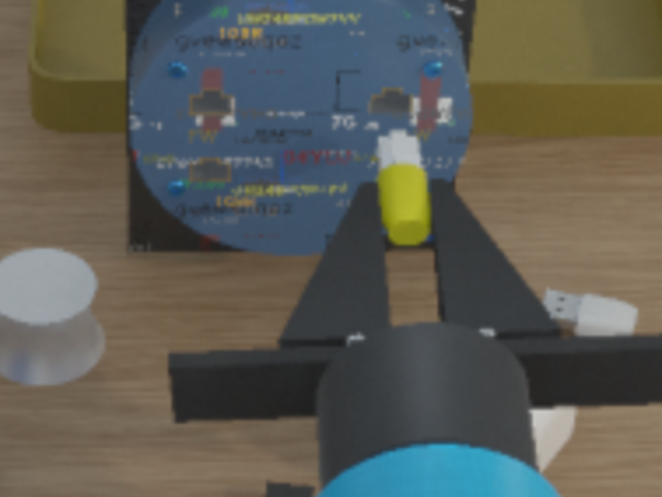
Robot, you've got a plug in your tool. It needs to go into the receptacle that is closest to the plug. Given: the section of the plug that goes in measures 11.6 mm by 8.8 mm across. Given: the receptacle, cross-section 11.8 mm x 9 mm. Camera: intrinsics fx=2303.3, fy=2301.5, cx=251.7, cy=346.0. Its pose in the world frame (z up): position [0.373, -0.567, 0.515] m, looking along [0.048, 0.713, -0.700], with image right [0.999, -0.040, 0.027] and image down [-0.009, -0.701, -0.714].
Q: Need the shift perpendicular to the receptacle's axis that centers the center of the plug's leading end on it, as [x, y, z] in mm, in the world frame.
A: [-1.1, 0.0, 6.2]
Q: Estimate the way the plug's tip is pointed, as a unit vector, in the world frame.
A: [0.00, 1.00, 0.00]
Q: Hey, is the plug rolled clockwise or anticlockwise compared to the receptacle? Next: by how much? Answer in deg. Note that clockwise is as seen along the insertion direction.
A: Hard to tell from this view: somewhere between 17° clockwise and 11° anticlockwise. A closer look or another angle would help.
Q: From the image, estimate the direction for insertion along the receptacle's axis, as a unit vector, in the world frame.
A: [0.00, 1.00, 0.00]
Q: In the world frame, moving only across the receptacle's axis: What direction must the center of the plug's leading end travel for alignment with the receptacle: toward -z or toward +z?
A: +z
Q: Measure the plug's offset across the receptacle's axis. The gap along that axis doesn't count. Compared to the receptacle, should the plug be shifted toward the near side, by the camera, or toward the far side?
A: Toward the near side, 6.3 mm.
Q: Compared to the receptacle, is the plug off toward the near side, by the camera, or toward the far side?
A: Toward the far side, 6.3 mm.
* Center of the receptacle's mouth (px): (391, 104)
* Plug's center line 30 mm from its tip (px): (405, 210)
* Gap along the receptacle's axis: 11.9 mm
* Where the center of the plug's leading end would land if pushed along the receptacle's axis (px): (393, 120)
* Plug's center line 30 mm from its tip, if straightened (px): (405, 210)
